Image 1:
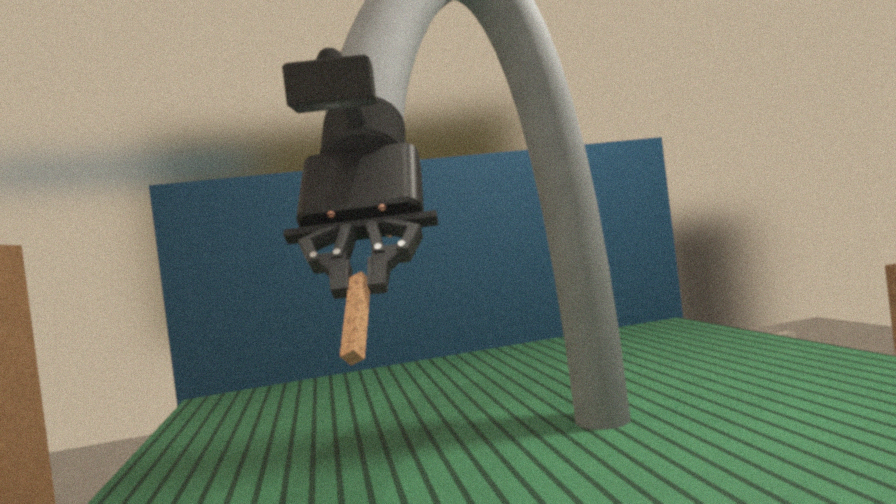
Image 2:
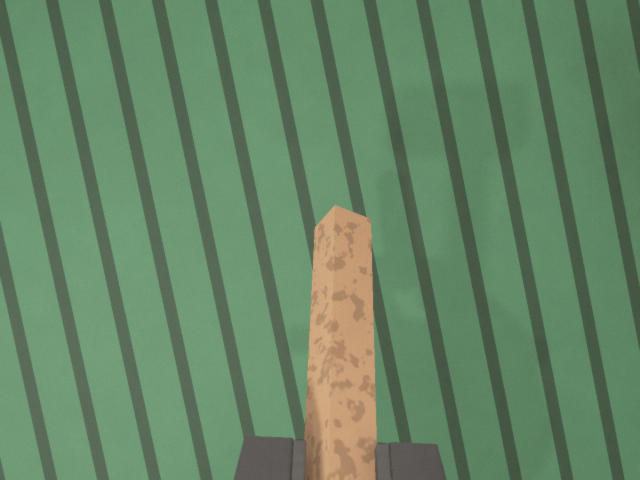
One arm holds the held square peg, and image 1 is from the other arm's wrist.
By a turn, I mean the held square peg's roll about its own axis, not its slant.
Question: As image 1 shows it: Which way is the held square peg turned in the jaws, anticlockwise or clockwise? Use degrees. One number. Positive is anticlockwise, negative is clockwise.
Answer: 26

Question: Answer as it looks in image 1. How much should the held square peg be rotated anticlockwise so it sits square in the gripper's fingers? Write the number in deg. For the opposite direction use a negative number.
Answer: -26

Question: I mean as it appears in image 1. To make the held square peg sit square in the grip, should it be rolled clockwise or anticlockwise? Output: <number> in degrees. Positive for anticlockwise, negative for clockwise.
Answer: -26

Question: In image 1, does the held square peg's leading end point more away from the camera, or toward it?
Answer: toward
